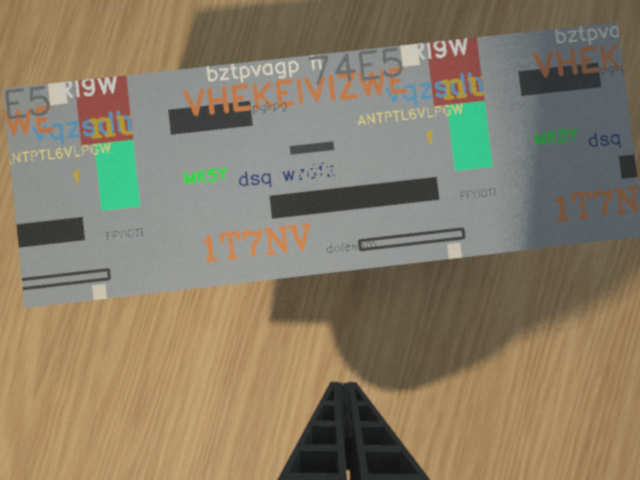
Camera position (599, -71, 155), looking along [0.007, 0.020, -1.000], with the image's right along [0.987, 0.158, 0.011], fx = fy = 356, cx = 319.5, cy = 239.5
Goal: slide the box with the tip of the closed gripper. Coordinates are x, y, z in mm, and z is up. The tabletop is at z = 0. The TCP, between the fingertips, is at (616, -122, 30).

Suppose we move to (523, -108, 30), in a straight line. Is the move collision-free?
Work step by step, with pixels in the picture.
Path of the gripper's tip: (342, 398) to (84, 317)
Height above the table: 30 mm to 30 mm
Nothing is in the way.
Answer: Yes
